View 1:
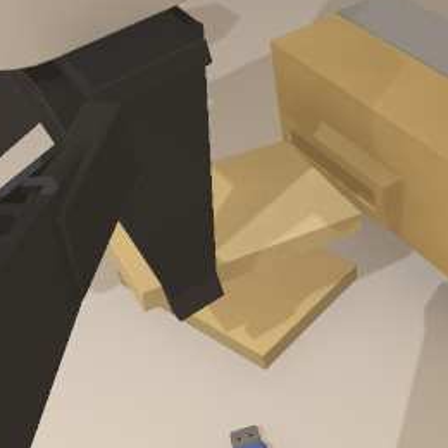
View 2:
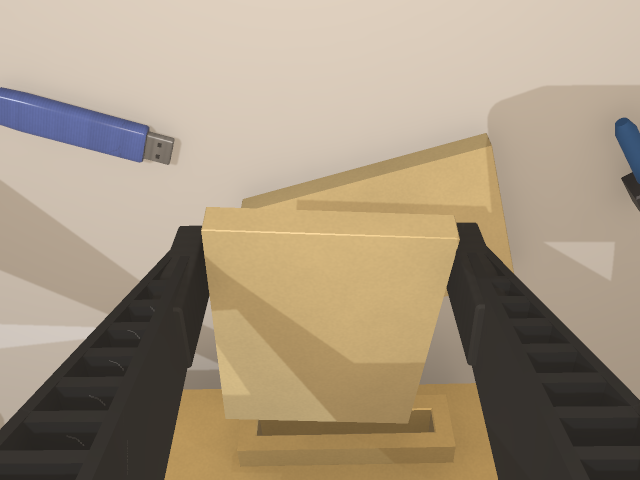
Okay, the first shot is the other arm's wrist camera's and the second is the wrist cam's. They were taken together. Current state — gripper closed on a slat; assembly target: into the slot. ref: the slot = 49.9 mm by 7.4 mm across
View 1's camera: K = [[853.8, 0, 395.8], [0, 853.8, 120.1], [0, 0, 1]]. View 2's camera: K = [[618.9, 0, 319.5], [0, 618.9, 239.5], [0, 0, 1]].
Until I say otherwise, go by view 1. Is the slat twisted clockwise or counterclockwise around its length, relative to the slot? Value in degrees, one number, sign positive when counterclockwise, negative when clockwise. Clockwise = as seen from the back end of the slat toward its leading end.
0
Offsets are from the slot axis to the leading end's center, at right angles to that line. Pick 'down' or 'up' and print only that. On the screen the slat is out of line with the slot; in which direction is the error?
down
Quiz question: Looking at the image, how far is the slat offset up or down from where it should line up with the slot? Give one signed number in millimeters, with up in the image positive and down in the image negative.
-3.4 mm
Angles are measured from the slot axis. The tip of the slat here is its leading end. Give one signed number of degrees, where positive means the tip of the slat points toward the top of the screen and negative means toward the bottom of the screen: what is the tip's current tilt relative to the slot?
-8
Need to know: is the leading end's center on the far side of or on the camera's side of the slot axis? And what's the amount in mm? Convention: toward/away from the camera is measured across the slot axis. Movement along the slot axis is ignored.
camera's side, 7.1 mm
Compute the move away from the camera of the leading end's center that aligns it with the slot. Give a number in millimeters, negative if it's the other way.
7.1
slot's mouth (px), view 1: [329, 167]
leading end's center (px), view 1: [321, 182]
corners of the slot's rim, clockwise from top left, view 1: [288, 127], [373, 193], [375, 210], [290, 144]
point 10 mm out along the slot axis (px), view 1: [305, 179]
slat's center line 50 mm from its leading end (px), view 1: [178, 230]
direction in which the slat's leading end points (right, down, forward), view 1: [0.82, -0.25, 0.51]
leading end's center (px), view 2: [317, 410]
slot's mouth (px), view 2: [344, 421]
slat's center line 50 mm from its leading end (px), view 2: [326, 290]
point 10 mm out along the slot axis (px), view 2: [344, 399]
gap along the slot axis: 8.6 mm
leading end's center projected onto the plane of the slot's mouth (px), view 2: [318, 429]
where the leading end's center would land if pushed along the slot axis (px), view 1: [342, 172]
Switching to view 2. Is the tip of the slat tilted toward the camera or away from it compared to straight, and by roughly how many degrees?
Away from the camera, 7°
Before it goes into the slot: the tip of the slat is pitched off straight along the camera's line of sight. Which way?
Away from the lens
